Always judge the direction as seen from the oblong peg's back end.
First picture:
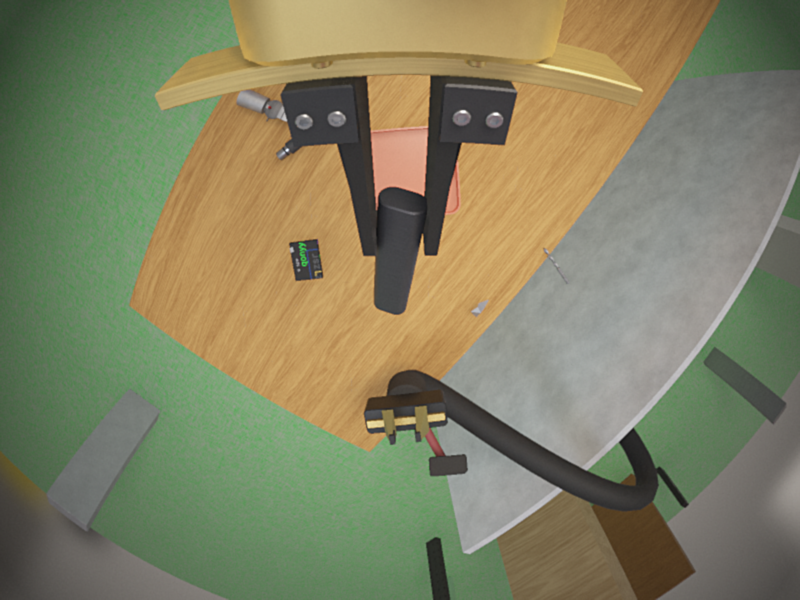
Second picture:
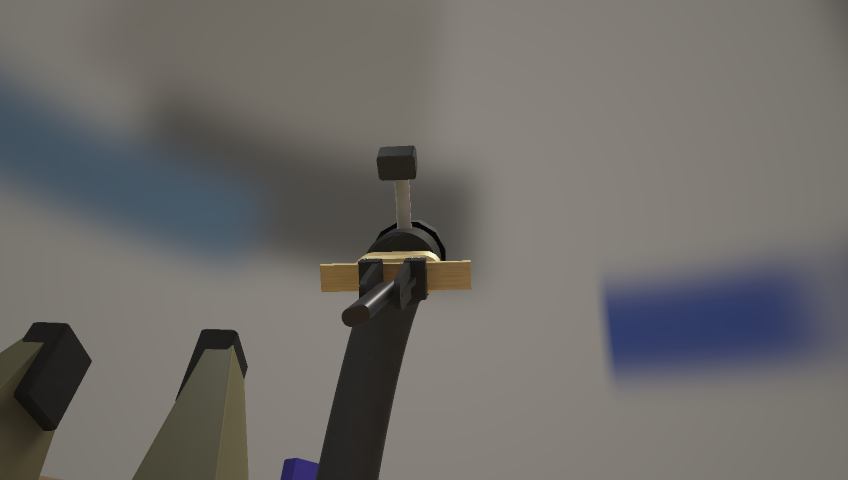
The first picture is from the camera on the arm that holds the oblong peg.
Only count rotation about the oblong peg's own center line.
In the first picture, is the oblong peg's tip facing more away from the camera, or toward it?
away
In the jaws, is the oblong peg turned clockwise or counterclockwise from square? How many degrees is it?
clockwise, 19°
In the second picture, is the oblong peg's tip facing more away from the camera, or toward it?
toward
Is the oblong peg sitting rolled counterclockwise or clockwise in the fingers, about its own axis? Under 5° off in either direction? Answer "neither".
clockwise
